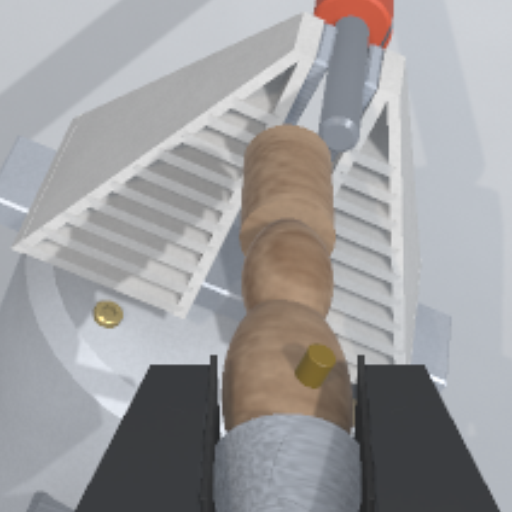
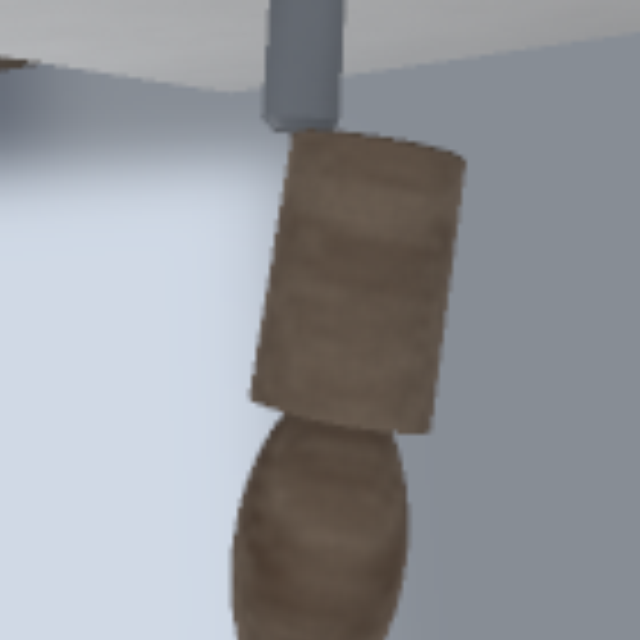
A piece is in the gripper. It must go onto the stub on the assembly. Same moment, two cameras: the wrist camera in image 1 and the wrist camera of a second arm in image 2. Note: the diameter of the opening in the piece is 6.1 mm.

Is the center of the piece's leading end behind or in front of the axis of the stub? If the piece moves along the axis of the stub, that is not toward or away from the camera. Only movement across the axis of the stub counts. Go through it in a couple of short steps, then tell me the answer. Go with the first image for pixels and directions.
The first image: leading end at [287, 160], stub at [338, 137]
The second image: leading end at [378, 145], stub at [299, 131]
Let g be the gap along the axis, d the offset away from the first image's camera, and s the offset to the right in the first image
s ≈ -6.4 mm
In the first image it looks 3.9 mm out along the axis: 0.51 g + 0.86 d + 0.03 s = 3.9
In the second image it looks 0.6 mm out along the axis: 0.99 g - 0.1 d + 0.02 s = 0.6
Solving: g = 1.1 mm, d = 4.1 mm
Answer: Behind
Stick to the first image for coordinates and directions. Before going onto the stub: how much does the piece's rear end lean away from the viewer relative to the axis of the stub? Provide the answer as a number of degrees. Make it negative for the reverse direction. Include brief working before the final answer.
Leading end at [287, 160]
50 mm back along its center line: [287, 432]
If it were straight, that would be at [239, 417]
The difference has a component of 8.8 px away from the viewer
At about 7.13 px/mm, that's 8.8 / 7.13 = 1.2 mm
Its rear end leans asin(1.2 / 50) = 1° that way, so its leading end points toward the viewer
Answer: 1
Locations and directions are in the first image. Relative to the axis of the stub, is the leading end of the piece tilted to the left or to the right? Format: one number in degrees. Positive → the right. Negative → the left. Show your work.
Leading end at [287, 160]
50 mm back along its center line: [287, 432]
If it were straight, that would be at [239, 417]
The difference has a component of 49.4 px to the right
At about 9.77 px/mm, that's 49.4 / 9.77 = 5.1 mm
Its rear end leans asin(5.1 / 50) = 6° that way, so its leading end points to the left
Answer: -6
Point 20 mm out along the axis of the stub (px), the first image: [328, 221]
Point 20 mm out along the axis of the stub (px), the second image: [283, 419]
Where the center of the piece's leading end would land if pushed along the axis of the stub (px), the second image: [379, 128]
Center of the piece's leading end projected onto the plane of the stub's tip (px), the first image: [288, 156]
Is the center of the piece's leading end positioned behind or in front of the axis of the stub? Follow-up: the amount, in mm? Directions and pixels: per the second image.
5.1 mm in front
